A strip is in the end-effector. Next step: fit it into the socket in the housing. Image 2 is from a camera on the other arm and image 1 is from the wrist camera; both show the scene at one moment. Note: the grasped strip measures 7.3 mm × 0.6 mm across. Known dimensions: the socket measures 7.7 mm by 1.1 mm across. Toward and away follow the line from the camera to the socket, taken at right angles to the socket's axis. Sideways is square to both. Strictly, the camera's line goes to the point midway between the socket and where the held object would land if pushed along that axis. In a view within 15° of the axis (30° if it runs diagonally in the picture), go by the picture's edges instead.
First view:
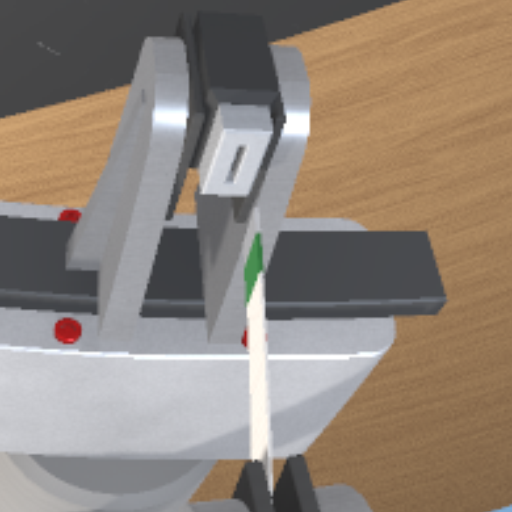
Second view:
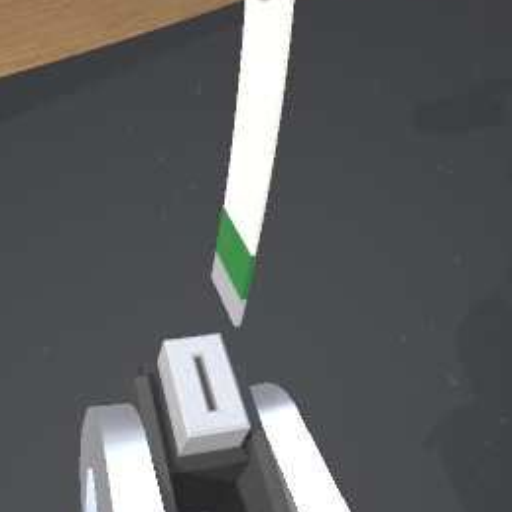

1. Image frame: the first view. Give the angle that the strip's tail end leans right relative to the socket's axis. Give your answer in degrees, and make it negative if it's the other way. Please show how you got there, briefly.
Tip at (250, 225)
30 mm back along its center line: (260, 440)
If it were straight, that would be at (278, 445)
The difference has a component of 17.1 px left
At about 9.72 px/mm, that's 17.1 / 9.72 = 1.8 mm
Its tail end leans asin(1.8 / 30) = 3° that way, so its tip points right
Final answer: -3

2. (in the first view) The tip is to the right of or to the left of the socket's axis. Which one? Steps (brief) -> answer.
Tip at (250, 225), socket at (236, 165)
Gap along the axis ≈ 12.0 mm
Pushed straight in, it lands at (239, 154)
Its miss has a component of 4.8 px right
Scale that way ≈ 7.43 px/mm
Offset = 4.8 / 7.43 = 0.6 mm
Final answer: Right

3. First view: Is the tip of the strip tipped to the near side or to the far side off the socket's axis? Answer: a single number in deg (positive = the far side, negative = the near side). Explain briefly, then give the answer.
If it were straight, the strip would be seen about 54° from end-on
It's seen about 50° from end-on
Its tail end leans 54 - 50 = 4° to the near side, so its tip points to the far side
Final answer: 4

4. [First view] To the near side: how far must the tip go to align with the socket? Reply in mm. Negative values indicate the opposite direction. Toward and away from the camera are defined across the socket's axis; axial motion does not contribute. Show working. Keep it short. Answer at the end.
The first view: tip at (250, 225), socket at (236, 165)
The second view: tip at (225, 300), socket at (206, 381)
Let g be the gap along the axis, d the offset away from the first view's camera, and s the offset to the right in the first view
s ≈ 0.6 mm
In the first view it looks 7.8 mm out along the axis: 0.77 g + 0.64 d = 7.8
In the second view it looks 8.4 mm out along the axis: 0.57 g - 0.51 d + 0.65 s = 8.4
Solving: g = 12.0 mm, d = -2.3 mm
Final answer: -2.3
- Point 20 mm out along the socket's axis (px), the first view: (254, 289)
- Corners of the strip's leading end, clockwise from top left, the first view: (254, 206), (258, 207), (247, 243), (242, 243)
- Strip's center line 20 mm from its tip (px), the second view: (252, 142)
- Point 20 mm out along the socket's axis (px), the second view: (252, 263)
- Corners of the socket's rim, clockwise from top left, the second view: (194, 354), (203, 353), (219, 408), (209, 409)
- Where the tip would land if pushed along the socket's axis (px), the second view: (200, 365)
